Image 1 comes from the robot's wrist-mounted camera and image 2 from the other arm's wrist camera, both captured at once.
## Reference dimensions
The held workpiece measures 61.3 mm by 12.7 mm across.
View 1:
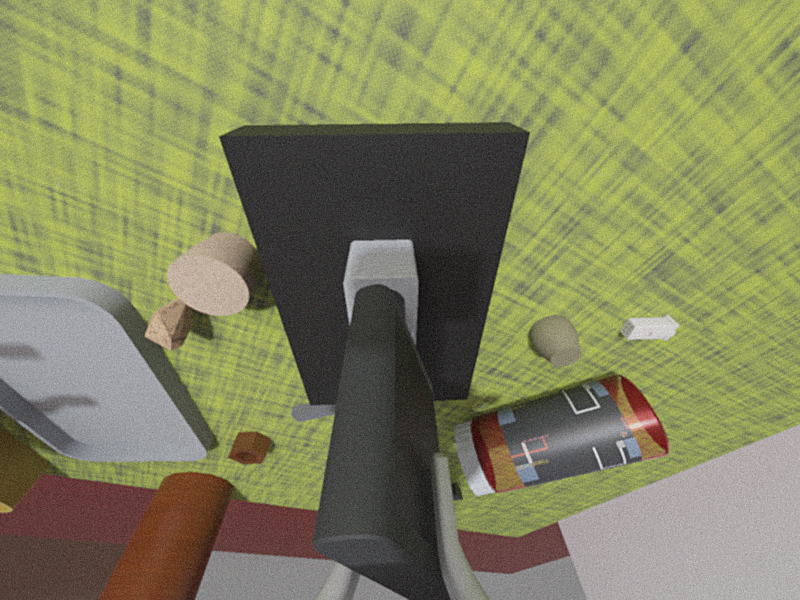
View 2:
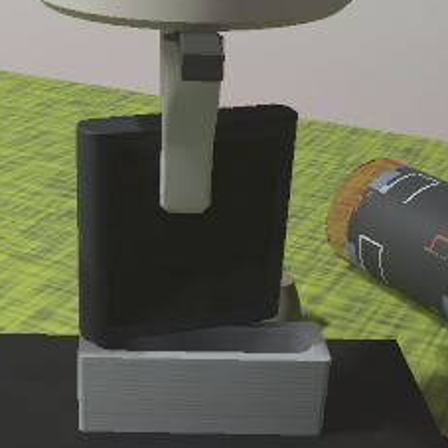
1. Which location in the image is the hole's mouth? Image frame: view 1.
[385, 355]
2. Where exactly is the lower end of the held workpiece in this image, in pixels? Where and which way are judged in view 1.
[398, 349]
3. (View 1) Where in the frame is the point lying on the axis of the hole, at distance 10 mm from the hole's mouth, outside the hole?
[384, 376]
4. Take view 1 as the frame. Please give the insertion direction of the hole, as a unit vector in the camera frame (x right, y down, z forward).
[-0.04, -0.62, 0.78]
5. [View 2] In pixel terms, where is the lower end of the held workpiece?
[180, 321]
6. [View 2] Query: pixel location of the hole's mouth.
[202, 338]
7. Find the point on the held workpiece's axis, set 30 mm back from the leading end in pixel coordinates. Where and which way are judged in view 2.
[184, 229]
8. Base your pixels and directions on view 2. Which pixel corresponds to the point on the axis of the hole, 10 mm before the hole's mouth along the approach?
[203, 308]
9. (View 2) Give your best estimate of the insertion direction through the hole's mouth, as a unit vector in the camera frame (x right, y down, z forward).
[-0.01, 0.88, 0.47]
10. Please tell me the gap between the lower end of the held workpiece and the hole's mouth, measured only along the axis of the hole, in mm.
3 mm
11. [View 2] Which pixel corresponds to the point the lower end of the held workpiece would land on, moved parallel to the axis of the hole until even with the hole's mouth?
[180, 329]
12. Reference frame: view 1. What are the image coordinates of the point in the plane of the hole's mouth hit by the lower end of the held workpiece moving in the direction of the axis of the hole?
[398, 343]
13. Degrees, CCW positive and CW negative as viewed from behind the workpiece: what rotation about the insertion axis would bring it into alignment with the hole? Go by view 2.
-17°
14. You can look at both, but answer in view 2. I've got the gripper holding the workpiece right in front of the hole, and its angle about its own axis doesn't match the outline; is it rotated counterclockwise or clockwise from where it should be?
It's rotated 17° counterclockwise from where it should be.
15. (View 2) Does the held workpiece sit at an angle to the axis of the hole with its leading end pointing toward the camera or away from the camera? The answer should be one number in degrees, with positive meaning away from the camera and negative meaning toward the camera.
1
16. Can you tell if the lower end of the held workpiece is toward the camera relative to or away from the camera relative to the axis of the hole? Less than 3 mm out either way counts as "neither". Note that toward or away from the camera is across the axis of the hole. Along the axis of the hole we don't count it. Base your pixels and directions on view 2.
Away
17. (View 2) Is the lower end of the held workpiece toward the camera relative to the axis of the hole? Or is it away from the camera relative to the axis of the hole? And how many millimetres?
Away, 5 mm
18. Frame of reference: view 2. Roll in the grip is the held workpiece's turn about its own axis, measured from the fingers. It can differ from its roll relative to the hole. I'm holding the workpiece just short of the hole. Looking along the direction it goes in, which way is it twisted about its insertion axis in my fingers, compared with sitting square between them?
Counterclockwise
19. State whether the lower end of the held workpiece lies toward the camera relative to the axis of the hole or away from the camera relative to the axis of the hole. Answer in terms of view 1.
Toward
